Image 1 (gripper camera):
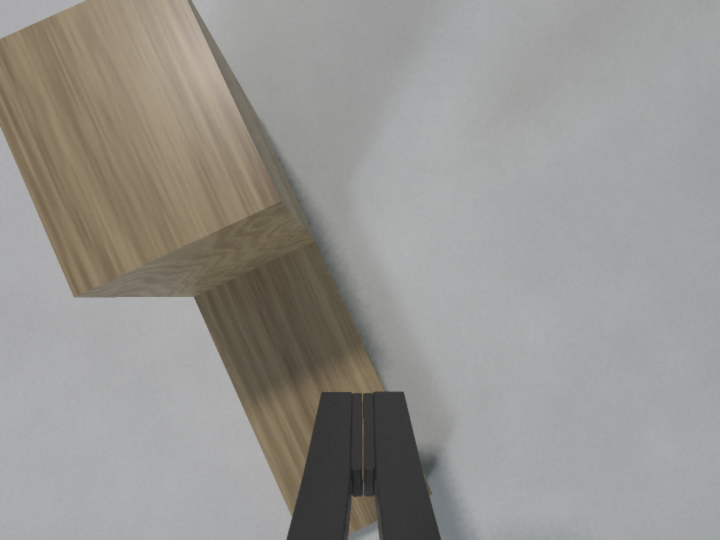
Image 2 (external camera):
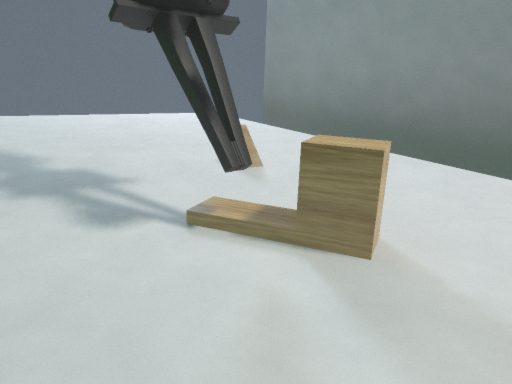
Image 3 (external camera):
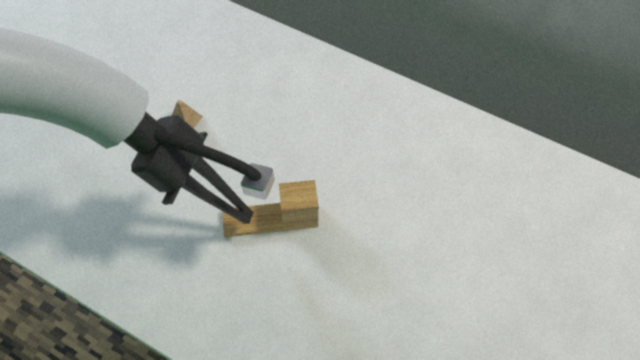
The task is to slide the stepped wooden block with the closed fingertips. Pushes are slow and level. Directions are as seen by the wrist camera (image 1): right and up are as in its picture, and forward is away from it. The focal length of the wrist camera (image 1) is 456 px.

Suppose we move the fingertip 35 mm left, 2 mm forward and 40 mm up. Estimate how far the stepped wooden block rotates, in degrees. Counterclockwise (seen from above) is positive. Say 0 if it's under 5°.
0

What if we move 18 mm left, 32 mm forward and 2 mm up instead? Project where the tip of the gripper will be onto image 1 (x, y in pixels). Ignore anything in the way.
(301, 366)

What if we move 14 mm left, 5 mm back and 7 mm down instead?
(296, 444)

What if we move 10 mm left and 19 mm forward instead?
(324, 385)

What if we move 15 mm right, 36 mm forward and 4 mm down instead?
(412, 384)

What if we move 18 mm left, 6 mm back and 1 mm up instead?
(280, 409)

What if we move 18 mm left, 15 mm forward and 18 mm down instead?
(292, 457)
